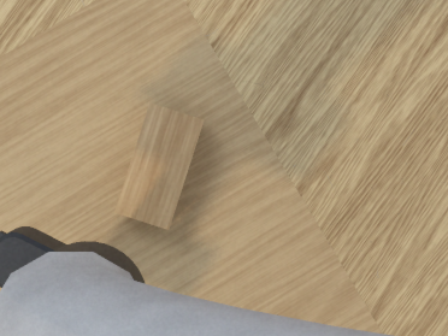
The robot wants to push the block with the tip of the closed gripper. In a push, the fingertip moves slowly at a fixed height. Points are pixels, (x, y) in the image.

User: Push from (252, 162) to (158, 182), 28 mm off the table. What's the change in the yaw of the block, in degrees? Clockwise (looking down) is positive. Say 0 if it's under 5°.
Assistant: 23
